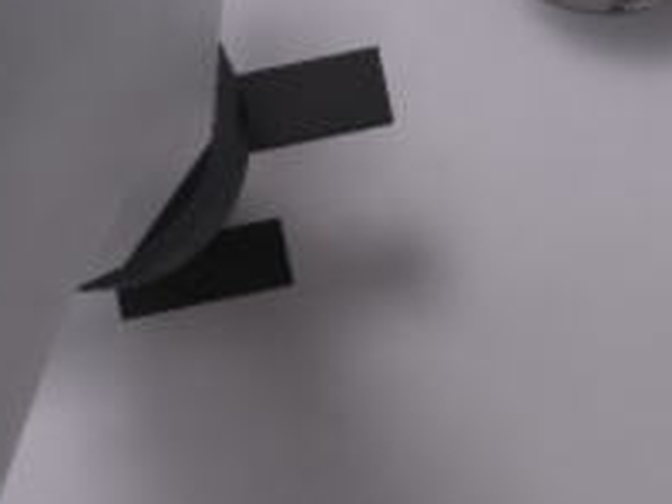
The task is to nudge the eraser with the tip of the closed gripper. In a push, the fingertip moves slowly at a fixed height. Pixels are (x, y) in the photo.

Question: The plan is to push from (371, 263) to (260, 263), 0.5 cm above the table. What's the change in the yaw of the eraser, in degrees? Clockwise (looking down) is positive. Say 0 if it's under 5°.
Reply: 0
